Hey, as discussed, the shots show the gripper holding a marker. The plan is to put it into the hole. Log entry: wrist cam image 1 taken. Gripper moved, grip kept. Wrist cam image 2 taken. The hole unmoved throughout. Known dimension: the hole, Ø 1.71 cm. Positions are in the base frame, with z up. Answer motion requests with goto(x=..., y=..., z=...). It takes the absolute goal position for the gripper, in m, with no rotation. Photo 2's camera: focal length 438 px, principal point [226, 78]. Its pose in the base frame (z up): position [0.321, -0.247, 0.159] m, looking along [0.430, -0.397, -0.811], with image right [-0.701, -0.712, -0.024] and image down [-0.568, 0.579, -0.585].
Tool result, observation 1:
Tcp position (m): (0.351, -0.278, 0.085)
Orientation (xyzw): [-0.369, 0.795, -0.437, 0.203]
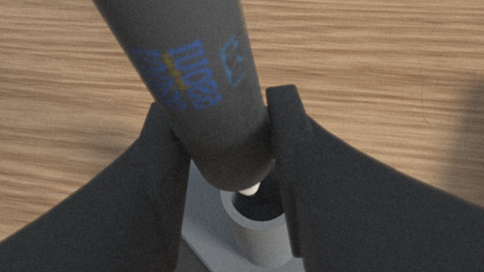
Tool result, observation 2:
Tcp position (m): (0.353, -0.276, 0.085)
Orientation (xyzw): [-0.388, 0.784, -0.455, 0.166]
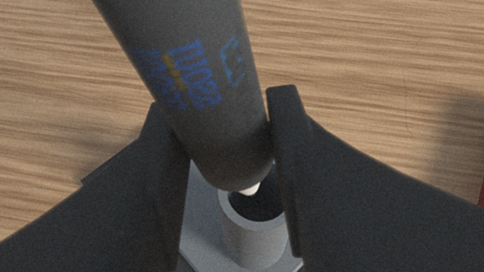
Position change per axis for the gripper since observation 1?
(0.002, 0.002, 0.000)

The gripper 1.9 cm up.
goto(x=0.353, y=-0.276, z=0.104)
